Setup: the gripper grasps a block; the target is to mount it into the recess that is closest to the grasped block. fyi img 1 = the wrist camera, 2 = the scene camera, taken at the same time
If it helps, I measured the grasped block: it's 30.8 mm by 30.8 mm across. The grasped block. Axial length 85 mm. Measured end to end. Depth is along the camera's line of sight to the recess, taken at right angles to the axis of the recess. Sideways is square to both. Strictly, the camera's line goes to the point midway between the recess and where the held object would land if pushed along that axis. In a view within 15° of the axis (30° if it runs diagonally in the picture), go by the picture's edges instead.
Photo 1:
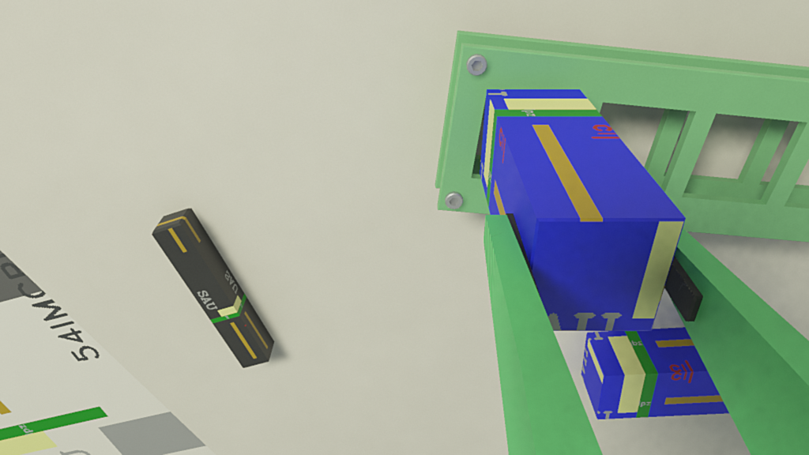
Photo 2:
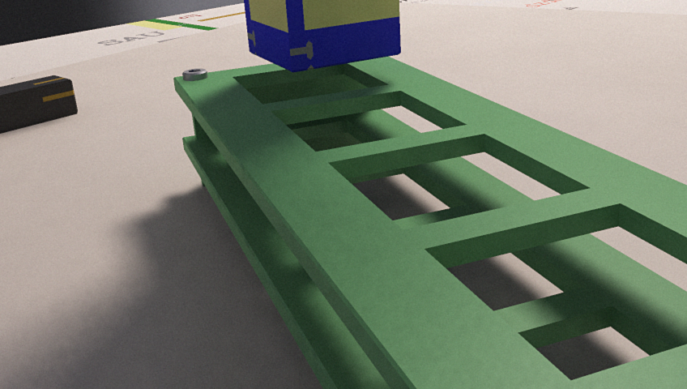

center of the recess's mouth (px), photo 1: [524, 140]
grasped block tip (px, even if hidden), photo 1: [527, 132]
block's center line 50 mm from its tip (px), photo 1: [561, 203]
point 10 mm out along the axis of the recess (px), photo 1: [529, 152]
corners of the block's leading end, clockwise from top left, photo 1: [487, 90], [577, 90], [564, 171], [481, 171]
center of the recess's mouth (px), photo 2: [306, 80]
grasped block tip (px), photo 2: [322, 54]
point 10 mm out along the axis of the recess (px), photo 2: [303, 43]
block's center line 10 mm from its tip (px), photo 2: [320, 16]
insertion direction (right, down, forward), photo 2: [0.06, 0.93, 0.37]
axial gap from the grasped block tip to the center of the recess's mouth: 6.2 mm
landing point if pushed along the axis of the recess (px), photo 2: [324, 76]
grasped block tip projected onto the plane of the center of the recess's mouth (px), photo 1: [524, 126]

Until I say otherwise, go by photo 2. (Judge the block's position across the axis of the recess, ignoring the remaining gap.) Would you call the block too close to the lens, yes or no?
No

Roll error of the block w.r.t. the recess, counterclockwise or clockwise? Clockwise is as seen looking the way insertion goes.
counterclockwise
